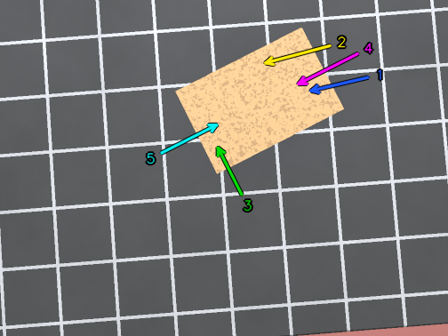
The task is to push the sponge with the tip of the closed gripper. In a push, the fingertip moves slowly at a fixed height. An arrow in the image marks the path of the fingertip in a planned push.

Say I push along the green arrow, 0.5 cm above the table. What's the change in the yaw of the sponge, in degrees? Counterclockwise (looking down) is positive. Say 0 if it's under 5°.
-21
